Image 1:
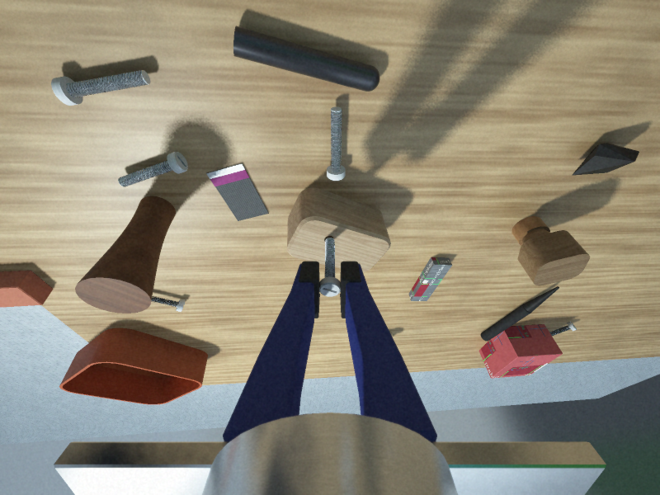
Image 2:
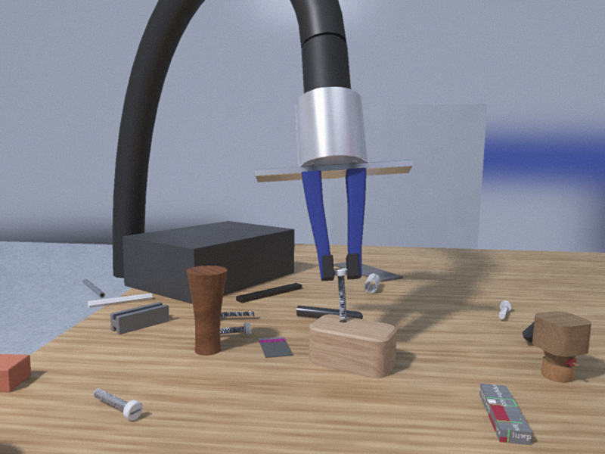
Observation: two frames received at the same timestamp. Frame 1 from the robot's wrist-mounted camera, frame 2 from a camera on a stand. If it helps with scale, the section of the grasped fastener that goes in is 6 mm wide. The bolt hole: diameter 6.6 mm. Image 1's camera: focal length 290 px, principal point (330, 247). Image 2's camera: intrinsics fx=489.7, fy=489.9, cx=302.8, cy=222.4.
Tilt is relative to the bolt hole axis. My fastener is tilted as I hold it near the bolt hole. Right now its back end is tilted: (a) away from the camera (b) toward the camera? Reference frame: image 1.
b
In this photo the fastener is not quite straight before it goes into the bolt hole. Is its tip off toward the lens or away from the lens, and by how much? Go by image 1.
Away from the lens, 6°
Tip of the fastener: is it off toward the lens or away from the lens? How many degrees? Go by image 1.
Away from the lens, 6°
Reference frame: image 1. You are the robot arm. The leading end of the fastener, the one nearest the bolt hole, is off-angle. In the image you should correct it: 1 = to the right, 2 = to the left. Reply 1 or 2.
2
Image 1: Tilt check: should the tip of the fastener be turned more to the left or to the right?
left
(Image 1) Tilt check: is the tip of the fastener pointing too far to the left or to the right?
right
